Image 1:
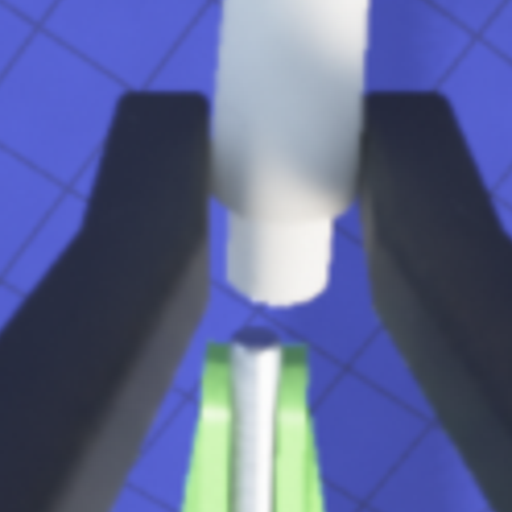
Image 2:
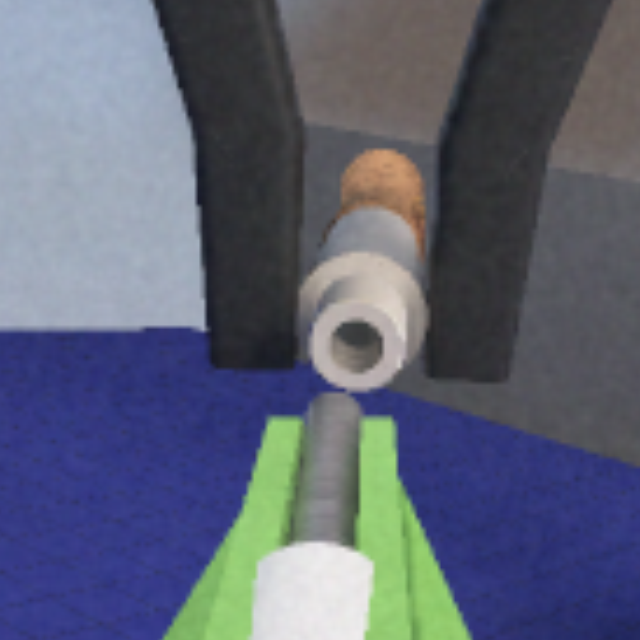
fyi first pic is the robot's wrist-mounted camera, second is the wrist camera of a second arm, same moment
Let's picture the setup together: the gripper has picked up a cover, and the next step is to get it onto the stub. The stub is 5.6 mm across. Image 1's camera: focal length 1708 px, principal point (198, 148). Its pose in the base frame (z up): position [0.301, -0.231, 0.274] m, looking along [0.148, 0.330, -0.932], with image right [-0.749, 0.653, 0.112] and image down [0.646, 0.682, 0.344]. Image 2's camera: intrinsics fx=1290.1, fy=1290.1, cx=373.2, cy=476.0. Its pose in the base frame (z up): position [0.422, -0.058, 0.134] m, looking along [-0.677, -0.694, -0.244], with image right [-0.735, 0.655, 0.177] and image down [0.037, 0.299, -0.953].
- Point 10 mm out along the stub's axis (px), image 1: (257, 258)
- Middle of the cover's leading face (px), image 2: (356, 346)
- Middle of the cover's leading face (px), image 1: (275, 277)
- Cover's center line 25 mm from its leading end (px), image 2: (365, 287)
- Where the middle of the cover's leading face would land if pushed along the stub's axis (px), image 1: (273, 360)
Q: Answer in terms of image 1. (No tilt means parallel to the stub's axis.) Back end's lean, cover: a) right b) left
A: a
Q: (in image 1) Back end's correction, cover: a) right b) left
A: b
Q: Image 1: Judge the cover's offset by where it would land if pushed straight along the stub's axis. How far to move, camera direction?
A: 4.3 mm away from the camera.
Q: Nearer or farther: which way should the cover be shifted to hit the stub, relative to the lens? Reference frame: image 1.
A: Farther
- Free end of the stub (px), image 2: (334, 417)
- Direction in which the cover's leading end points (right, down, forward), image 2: [-0.04, 0.39, -0.92]
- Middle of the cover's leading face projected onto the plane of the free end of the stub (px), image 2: (354, 375)
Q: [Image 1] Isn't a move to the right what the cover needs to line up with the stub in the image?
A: No
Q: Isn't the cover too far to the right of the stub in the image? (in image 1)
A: Yes
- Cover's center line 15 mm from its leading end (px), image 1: (284, 151)
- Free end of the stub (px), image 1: (255, 337)
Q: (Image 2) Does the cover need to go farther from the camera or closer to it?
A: Farther from the camera, by 4.5 mm.
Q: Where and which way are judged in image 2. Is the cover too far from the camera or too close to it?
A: Too close to the camera, by 4.5 mm.
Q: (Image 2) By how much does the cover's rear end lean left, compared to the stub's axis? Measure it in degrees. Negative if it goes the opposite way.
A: -2
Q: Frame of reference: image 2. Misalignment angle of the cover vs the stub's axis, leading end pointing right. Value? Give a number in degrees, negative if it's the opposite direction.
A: -2
